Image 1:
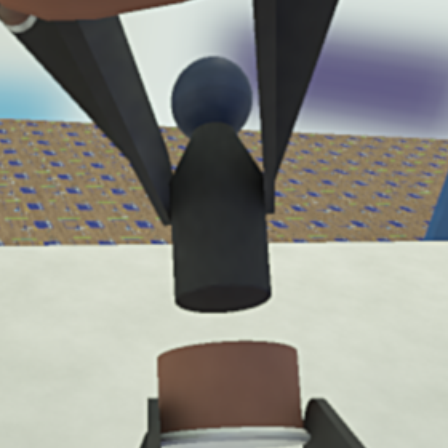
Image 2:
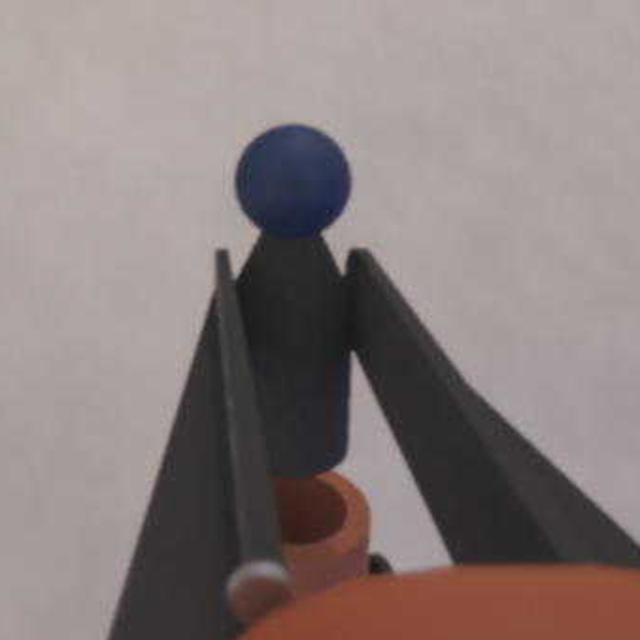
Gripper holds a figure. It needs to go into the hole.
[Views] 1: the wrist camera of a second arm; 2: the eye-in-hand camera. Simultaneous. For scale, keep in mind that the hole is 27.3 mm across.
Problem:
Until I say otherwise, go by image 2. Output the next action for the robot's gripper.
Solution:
It's lined up and straight, so slide it straight in.
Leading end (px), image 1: (222, 300)
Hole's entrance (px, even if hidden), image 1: (226, 356)
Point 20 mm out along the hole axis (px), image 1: (222, 284)
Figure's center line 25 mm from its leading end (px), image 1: (217, 215)
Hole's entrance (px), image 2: (286, 504)
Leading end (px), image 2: (287, 443)
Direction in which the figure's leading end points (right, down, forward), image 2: [0.02, 0.97, 0.23]
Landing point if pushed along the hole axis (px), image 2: (285, 504)
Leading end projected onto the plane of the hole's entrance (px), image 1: (225, 356)
